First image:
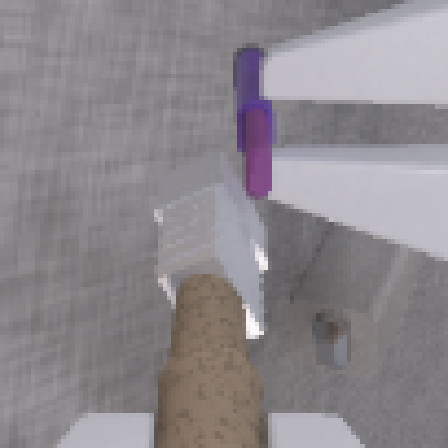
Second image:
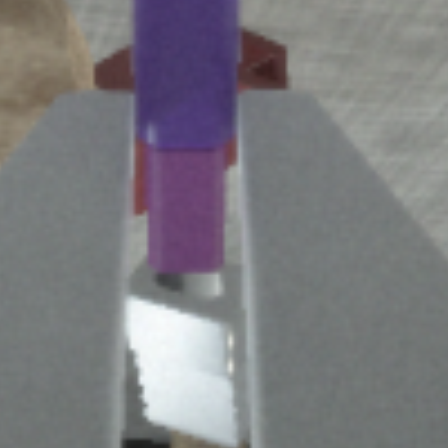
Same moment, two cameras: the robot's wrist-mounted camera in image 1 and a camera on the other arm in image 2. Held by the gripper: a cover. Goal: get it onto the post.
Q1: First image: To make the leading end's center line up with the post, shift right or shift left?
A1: right
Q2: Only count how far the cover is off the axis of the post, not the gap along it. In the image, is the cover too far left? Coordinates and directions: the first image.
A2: Yes
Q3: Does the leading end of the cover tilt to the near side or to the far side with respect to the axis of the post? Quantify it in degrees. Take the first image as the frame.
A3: 4.3° to the near side
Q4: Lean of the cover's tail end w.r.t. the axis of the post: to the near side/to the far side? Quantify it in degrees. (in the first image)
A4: 4.3° to the far side
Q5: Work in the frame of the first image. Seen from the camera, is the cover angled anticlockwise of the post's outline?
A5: Yes
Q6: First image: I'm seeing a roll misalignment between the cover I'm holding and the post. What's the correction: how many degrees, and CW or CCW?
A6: 26.6° CW
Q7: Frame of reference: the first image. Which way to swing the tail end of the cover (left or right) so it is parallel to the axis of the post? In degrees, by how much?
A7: 0.2° left
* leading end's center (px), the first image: [211, 203]
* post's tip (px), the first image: [258, 175]
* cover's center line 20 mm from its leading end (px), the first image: [210, 288]
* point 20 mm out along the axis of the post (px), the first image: [264, 241]
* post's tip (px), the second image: [186, 266]
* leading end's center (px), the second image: [190, 280]
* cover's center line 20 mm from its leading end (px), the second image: [203, 396]
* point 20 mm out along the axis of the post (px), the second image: [186, 392]
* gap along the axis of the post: 8.2 mm
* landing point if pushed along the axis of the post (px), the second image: [190, 225]
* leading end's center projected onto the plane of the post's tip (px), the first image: [211, 178]
